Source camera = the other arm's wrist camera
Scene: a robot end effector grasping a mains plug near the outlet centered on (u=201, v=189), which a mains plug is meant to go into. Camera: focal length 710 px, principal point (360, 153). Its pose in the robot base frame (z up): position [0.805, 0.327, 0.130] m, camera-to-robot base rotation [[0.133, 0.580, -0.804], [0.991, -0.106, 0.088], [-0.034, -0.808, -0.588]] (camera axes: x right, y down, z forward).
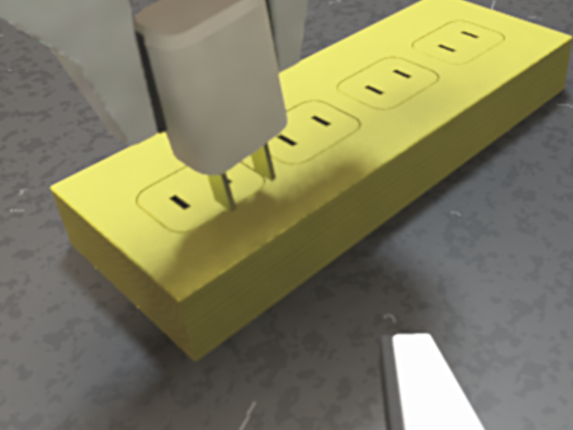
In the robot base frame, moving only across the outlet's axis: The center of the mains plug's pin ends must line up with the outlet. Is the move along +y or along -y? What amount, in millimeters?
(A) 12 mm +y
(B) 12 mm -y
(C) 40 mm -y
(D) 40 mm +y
B
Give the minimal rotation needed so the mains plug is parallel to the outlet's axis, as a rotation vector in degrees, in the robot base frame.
[-4, -5, 0]
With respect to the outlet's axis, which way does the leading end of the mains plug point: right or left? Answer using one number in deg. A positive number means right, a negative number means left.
4
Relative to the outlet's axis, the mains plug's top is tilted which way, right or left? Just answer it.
left
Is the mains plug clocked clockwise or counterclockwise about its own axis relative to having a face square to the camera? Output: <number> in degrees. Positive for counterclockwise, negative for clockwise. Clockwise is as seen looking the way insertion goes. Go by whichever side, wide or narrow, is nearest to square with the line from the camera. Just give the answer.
31
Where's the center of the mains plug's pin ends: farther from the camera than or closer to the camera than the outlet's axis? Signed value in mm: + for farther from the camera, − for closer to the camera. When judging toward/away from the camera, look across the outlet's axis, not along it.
-9
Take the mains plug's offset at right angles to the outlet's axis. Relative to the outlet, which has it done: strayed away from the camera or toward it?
toward
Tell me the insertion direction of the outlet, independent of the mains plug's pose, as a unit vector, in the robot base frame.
[0.00, 0.00, -1.00]
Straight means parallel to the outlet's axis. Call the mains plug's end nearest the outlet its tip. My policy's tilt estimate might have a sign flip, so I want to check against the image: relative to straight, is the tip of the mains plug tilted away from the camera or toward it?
The tip is tilted away from the camera.
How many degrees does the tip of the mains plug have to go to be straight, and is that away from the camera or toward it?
5°, toward the camera
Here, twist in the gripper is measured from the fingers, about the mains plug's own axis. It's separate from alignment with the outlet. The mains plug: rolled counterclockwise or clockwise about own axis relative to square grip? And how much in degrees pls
2 degrees counterclockwise
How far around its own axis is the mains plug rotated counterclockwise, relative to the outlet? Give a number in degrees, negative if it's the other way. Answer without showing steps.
2
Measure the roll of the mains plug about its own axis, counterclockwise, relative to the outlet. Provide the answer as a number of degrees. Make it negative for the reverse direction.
2
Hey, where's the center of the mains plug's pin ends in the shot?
(246, 190)
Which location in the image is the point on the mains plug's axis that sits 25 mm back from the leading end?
(223, 108)
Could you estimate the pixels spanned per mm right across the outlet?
4.1
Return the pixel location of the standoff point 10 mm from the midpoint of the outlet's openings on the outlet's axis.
(194, 157)
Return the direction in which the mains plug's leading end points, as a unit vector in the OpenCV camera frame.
[0.09, 0.74, 0.66]
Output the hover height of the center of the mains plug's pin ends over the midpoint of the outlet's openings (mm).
4
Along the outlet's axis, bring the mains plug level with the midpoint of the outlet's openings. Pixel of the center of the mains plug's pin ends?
(248, 202)
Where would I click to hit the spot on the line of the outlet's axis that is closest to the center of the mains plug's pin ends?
(198, 177)
